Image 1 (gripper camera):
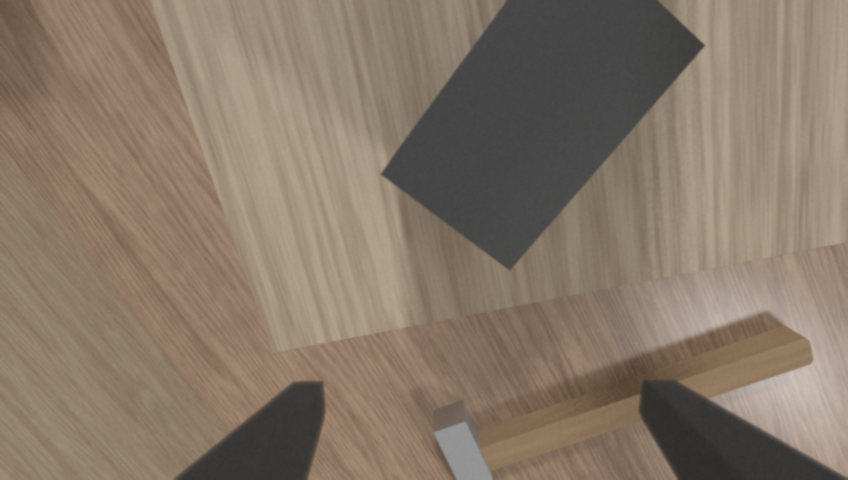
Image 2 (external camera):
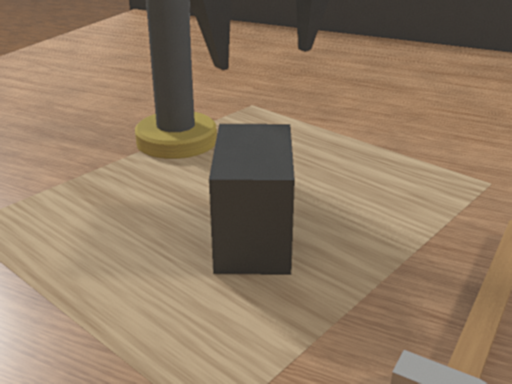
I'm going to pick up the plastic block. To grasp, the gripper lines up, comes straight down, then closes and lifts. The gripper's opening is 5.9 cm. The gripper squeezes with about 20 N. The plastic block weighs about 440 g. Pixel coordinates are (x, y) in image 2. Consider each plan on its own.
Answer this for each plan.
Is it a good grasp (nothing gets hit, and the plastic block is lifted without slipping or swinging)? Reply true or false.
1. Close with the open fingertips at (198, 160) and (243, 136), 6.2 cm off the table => false
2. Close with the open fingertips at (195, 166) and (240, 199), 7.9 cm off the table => false
